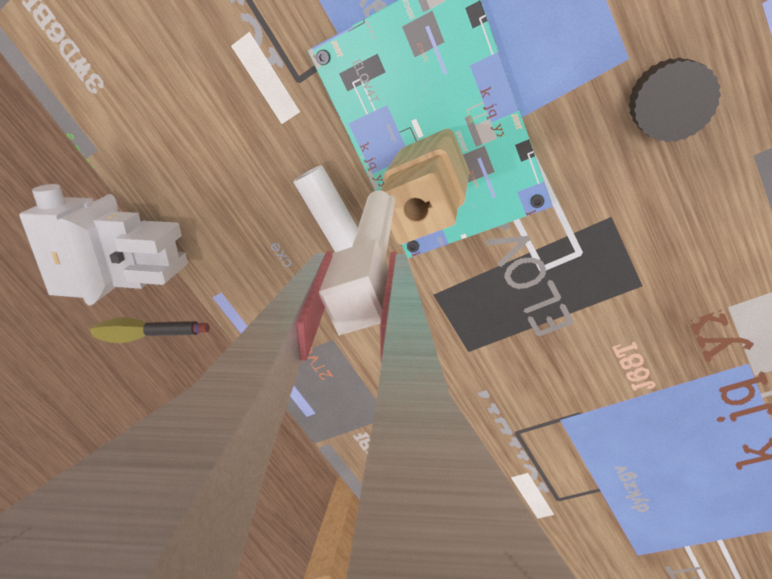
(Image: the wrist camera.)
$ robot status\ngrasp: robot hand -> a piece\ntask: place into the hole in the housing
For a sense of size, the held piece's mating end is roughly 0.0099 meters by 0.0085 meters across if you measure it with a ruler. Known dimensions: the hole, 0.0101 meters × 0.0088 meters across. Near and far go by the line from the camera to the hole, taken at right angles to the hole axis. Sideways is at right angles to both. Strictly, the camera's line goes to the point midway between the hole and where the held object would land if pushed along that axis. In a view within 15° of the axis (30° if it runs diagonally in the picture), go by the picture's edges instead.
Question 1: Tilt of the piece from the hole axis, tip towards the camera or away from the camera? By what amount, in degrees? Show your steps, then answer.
If it were straight, the piece would be seen about 22° from end-on
It's seen about 18° from end-on
Its rear end leans 22 - 18 = 4° towards the camera, so its tip points away from the camera
=> away, 4°

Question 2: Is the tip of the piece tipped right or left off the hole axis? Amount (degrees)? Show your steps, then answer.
Tip at (379,202)
50 mm back along its center line: (364,259)
If it were straight, that would be at (343,263)
The difference has a component of 17.7 px right
At about 3.72 px/mm, that's 17.7 / 3.72 = 4.8 mm
Its rear end leans asin(4.8 / 50) = 6° that way, so its tip points left
=> left, 6°

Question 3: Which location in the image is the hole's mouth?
(415,210)

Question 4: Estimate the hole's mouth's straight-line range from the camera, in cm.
19.1 cm

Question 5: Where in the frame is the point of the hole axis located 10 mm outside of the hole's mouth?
(411,220)

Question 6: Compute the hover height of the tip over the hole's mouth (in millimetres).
3.1 mm

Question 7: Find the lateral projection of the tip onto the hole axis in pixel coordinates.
(414,213)

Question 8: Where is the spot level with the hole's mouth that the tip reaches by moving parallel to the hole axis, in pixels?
(380,199)
